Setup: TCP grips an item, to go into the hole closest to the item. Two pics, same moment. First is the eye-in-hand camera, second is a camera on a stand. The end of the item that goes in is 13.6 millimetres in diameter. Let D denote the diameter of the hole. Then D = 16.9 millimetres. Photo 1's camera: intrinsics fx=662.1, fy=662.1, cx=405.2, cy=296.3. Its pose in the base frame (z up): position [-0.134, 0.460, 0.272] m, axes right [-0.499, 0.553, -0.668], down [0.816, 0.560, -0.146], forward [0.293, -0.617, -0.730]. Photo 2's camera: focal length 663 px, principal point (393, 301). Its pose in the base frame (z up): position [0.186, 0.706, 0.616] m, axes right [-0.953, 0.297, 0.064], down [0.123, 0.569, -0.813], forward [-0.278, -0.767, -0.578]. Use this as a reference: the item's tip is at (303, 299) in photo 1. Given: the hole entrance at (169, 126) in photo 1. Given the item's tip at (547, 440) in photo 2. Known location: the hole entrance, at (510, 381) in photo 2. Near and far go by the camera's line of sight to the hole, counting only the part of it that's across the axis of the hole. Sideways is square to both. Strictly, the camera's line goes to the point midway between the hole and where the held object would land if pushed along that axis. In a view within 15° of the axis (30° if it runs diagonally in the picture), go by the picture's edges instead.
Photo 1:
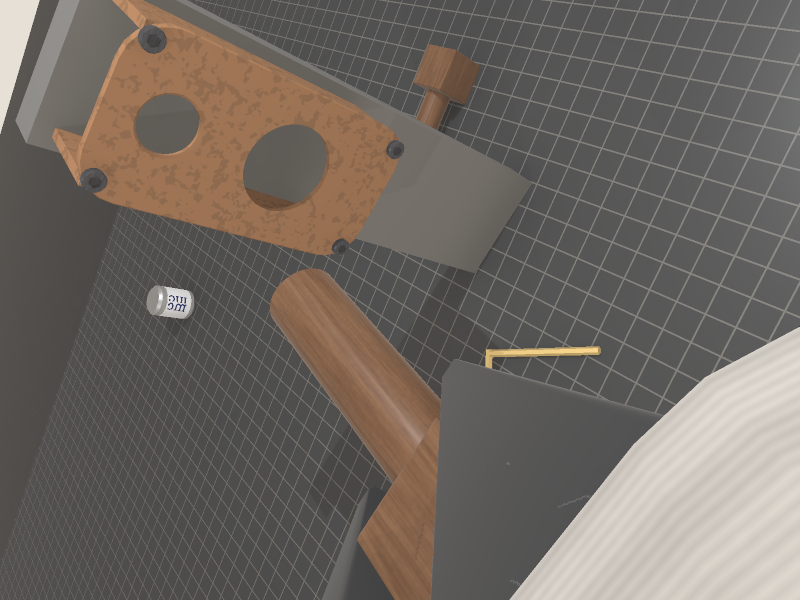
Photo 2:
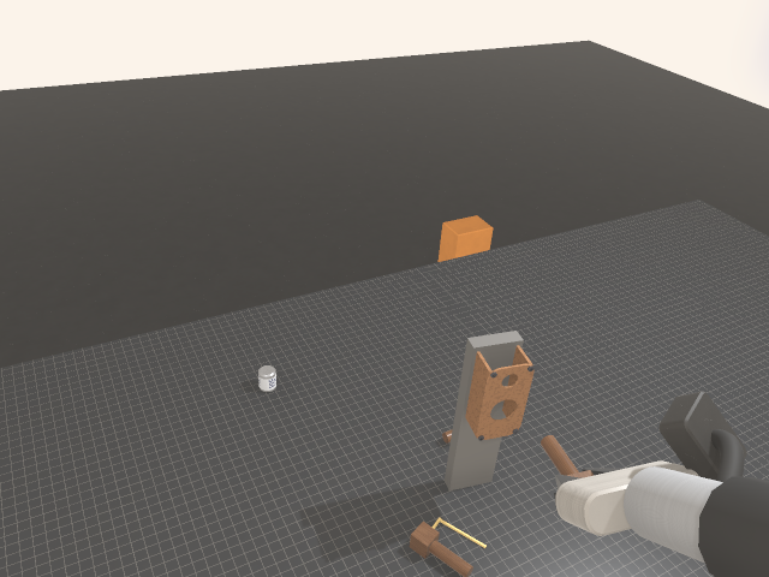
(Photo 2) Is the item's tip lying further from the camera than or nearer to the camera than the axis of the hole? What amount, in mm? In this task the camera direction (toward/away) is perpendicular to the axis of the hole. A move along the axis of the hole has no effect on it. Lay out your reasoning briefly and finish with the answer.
Photo 2: tip at (547, 440), hole at (510, 381)
Photo 1: tip at (303, 299), hole at (169, 126)
Let g be the gap along the axis, d the offset away from photo 2's camera, and s the offset to the right in photo 2
s ≈ -1.2 mm
In photo 2 it looks 59.9 mm out along the axis: 0.77 g + 0.63 d = 59.9
In photo 1 it looks -1.3 mm across the axis (right is positive): 0.89 d + 0.46 s = -1.3
Solving: g = 78.5 mm, d = -0.8 mm
Final answer: nearer, 0.8 mm
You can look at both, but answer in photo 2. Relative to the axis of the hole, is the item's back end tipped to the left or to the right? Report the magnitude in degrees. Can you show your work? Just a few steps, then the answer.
Tip at (547, 440)
30 mm back along its center line: (565, 466)
If it were straight, that would be at (564, 467)
The difference has a component of 0.8 px to the right
At about 1.2 px/mm, that's 0.8 / 1.2 = 0.7 mm
Its back end leans asin(0.7 / 30) = 1° that way, so its tip points to the left
Final answer: right, 1°
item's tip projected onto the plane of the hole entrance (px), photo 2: (508, 381)
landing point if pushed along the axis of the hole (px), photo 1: (167, 131)
